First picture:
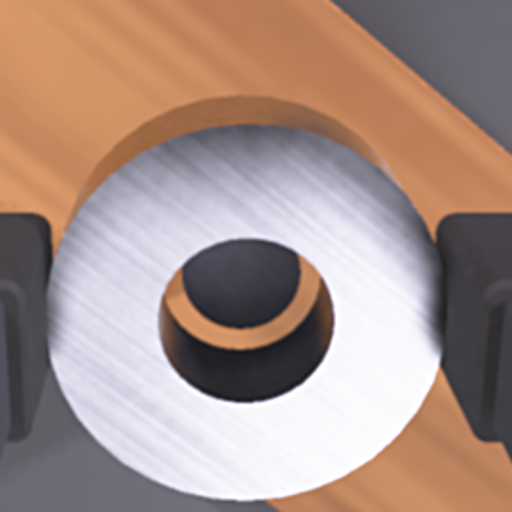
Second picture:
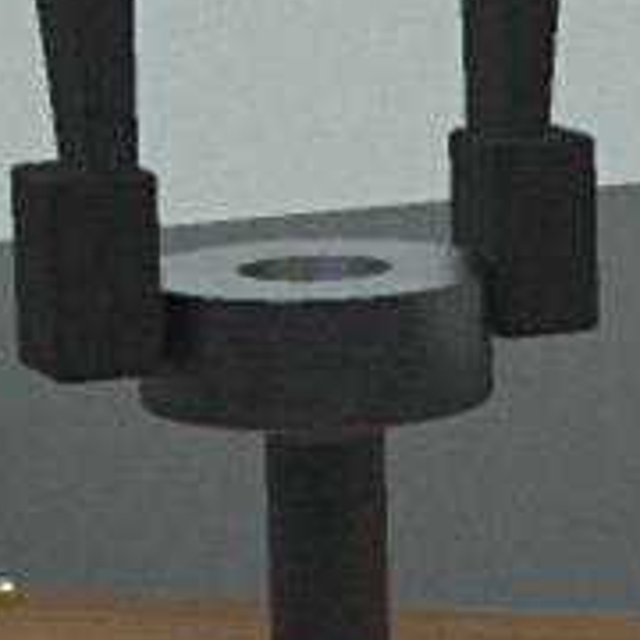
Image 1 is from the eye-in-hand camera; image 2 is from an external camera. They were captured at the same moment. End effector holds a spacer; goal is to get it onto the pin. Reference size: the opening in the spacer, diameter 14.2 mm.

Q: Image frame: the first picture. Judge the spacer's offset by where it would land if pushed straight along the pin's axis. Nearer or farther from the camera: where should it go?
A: farther

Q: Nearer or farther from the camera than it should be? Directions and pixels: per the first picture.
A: nearer
